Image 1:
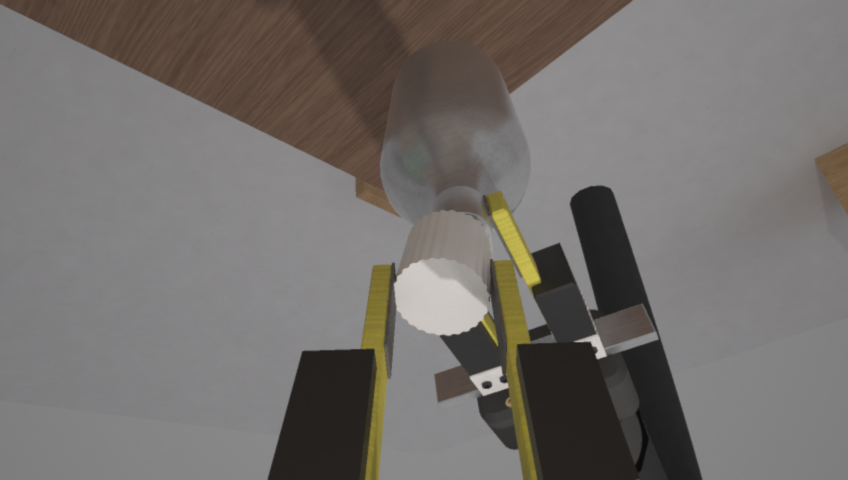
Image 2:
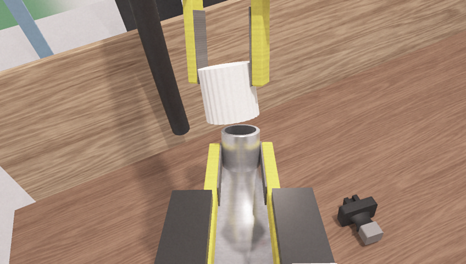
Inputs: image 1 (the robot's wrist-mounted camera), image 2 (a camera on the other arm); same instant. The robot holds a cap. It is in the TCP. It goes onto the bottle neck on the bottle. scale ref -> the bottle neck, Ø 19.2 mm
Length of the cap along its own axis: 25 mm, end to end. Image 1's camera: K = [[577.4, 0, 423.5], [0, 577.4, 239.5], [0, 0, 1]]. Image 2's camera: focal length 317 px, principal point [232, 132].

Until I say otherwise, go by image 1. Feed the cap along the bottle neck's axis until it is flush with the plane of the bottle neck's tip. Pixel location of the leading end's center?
[449, 237]
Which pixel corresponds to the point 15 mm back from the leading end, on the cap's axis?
[444, 276]
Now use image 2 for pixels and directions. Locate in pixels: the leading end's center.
[232, 117]
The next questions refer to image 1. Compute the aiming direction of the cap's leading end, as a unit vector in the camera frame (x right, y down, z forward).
[0.13, -0.53, 0.84]
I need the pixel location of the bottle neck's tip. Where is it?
[462, 239]
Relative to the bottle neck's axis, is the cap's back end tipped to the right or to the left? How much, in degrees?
7° left
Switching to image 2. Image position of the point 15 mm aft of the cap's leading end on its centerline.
[228, 87]
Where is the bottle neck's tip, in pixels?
[240, 129]
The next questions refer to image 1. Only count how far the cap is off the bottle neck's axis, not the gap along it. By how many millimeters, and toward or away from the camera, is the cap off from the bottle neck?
1.0 mm toward the camera.
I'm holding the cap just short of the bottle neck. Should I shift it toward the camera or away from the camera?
I should shift it away from the camera.
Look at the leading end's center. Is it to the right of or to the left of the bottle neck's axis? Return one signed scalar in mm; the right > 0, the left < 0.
-4.1
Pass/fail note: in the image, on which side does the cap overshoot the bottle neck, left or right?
Left
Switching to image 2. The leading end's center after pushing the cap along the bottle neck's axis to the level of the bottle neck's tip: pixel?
[233, 128]
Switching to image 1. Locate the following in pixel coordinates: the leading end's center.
[449, 247]
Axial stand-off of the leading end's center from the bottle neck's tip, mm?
5.9 mm
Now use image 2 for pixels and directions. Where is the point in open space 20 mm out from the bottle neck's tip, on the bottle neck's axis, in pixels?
[239, 89]
